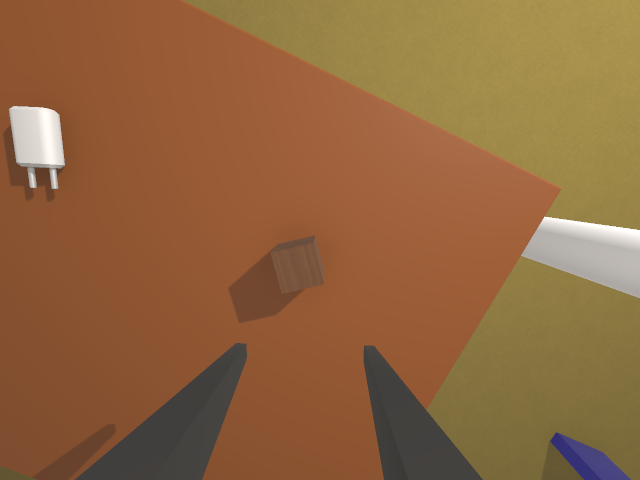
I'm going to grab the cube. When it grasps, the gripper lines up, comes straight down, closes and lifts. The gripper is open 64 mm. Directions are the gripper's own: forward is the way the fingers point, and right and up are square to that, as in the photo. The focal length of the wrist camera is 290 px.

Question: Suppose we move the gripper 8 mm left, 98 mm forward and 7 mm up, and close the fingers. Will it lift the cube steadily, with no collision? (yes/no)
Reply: yes

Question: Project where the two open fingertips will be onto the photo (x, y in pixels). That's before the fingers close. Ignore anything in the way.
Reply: (267, 280) and (340, 281)

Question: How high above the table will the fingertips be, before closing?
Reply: 18 mm

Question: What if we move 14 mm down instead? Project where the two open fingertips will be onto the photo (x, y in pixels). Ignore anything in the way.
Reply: (247, 373) and (362, 375)

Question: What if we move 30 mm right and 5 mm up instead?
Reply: (300, 342) and (418, 345)

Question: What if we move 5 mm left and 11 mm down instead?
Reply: (238, 368) and (354, 370)

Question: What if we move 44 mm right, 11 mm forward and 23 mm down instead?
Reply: (327, 376) and (434, 378)
